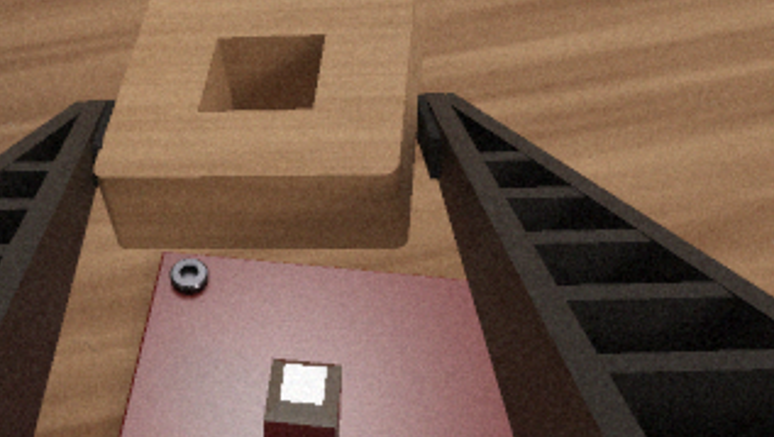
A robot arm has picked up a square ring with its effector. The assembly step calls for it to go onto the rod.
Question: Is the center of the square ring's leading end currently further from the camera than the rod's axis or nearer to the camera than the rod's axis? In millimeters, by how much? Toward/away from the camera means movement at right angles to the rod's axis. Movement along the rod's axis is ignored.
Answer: 2.1 mm further

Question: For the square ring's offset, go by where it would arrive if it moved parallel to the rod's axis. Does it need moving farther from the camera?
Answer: No.
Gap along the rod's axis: 43.2 mm
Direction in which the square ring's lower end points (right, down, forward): [0.14, 0.78, 0.61]
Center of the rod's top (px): [303, 383]
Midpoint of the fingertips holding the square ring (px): [266, 116]

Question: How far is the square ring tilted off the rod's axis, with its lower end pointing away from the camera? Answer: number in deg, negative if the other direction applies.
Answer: -4

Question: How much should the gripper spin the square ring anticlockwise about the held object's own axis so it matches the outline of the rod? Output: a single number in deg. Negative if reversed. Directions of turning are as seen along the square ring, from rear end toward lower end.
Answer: 0
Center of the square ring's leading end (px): [278, 146]
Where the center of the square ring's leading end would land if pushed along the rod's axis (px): [281, 369]

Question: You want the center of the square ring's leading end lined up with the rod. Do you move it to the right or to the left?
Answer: Right

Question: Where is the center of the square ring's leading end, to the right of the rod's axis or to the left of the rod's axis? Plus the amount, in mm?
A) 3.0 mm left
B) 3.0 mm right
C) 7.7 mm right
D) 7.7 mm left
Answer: A
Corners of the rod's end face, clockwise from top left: [285, 363], [326, 368], [322, 404], [280, 399]
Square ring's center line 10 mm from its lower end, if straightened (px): [277, 81]

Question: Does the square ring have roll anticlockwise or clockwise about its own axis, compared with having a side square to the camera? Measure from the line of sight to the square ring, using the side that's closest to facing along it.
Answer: Clockwise
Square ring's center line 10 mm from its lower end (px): [264, 77]

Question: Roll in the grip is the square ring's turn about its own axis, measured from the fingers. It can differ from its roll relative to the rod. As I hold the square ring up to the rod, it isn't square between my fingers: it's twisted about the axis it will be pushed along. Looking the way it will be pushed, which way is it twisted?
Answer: Clockwise

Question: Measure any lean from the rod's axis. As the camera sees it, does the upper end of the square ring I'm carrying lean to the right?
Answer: No

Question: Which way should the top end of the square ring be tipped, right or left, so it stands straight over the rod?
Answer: It should be tipped right.
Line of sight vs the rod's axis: 33°
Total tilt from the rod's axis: 9°
